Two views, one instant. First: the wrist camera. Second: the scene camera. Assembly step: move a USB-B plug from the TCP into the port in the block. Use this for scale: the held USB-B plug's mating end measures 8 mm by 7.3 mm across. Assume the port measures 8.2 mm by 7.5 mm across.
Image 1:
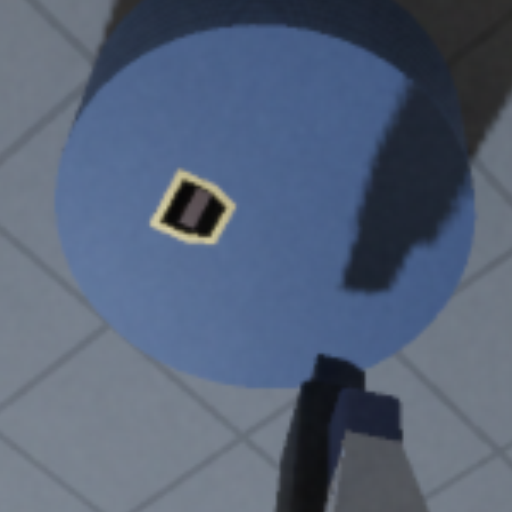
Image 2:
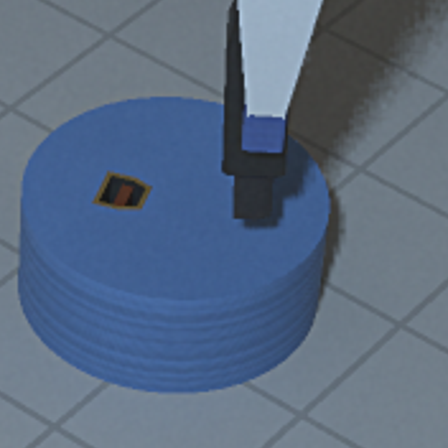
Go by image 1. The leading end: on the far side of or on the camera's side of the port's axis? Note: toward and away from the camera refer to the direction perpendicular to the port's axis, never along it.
far side
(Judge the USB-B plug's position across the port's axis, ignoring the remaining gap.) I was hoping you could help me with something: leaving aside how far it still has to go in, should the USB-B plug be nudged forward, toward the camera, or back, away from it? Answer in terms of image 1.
forward
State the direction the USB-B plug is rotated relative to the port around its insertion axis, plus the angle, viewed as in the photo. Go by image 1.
counterclockwise, 14°
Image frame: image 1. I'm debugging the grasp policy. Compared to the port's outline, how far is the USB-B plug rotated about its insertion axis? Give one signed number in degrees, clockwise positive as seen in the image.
-14°
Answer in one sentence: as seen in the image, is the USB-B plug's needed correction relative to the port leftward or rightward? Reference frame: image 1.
Its needed correction is leftward.
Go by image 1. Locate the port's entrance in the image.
[195, 211]
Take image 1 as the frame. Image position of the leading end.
[335, 381]
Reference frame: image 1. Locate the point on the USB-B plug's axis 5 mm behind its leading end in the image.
[334, 400]
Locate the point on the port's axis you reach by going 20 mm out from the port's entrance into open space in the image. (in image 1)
[181, 290]
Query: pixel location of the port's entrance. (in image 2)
[123, 192]
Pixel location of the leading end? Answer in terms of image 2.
[252, 208]
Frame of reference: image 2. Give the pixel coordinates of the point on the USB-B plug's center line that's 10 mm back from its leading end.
[254, 164]
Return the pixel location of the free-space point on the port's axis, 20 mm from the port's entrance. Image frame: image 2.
[128, 113]
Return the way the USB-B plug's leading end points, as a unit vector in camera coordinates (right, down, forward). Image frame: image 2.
[-0.01, 0.78, 0.62]
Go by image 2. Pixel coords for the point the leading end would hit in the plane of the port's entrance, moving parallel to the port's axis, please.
[247, 255]
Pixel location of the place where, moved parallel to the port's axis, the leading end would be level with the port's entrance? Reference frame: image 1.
[336, 331]
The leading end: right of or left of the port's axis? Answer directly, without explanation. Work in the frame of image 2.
right
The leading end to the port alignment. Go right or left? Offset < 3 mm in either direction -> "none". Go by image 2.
left
